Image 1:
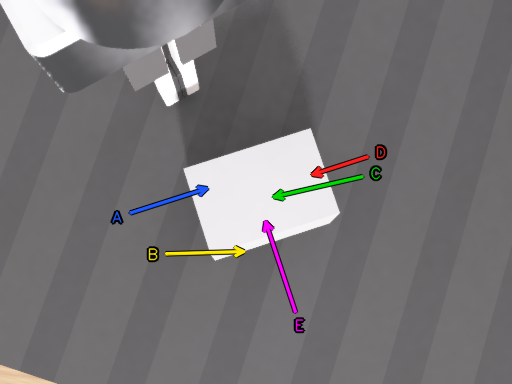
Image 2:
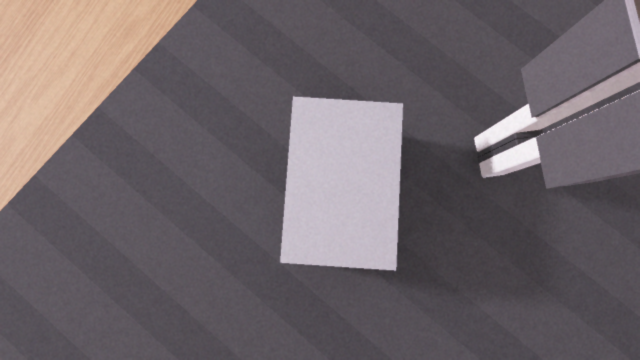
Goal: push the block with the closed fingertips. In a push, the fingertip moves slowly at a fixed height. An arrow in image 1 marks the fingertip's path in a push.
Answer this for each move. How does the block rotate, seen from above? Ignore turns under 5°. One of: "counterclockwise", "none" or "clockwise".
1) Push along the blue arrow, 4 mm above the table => clockwise
